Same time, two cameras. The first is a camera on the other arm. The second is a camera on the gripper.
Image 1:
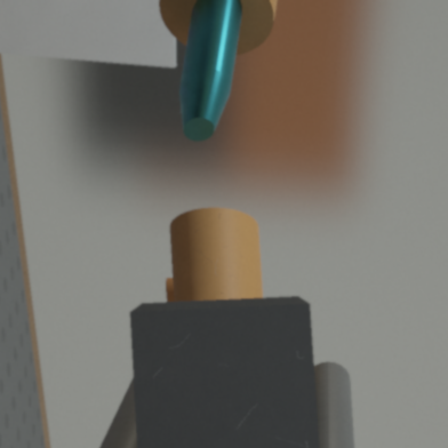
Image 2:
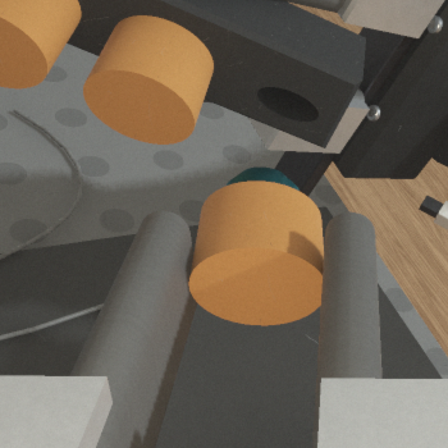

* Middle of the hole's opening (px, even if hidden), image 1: (209, 318)
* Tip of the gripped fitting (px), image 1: (198, 130)
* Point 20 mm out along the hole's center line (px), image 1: (201, 181)
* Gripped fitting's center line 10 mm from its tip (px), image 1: (208, 64)
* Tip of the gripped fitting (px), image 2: (263, 176)
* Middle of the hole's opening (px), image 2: (288, 104)
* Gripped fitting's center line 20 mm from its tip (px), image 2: (261, 225)
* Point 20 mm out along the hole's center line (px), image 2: (278, 154)
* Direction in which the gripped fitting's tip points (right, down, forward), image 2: [-0.06, -0.59, 0.80]
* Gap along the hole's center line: 28.7 mm
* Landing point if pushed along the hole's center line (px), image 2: (279, 101)
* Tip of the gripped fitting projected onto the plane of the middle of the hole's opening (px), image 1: (210, 320)

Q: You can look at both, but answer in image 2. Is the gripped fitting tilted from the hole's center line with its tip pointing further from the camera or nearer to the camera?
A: Further

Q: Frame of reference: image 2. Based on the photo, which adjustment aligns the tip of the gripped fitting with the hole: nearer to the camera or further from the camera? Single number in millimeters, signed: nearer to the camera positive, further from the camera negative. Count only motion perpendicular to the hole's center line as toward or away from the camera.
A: -0.3

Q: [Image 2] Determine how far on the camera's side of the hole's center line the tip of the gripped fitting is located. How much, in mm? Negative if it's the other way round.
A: +0.3

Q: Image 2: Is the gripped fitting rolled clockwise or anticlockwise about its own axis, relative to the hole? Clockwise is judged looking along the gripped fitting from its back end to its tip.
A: Anticlockwise

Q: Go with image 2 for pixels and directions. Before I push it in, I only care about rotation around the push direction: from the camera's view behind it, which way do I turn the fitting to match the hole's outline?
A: Clockwise

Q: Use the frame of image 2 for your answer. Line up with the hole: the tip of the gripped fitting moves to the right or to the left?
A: Right

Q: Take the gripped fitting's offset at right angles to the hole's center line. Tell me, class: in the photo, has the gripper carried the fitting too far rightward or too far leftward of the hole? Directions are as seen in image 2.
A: It has carried it too far leftward.

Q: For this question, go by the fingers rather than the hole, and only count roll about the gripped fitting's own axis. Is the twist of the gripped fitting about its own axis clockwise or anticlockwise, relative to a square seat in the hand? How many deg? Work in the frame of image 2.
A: Clockwise, 8°

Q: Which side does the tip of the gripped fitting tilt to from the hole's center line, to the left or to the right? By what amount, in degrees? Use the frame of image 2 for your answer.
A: Left, 4°

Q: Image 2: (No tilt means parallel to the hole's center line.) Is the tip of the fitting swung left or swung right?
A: It's swung left.
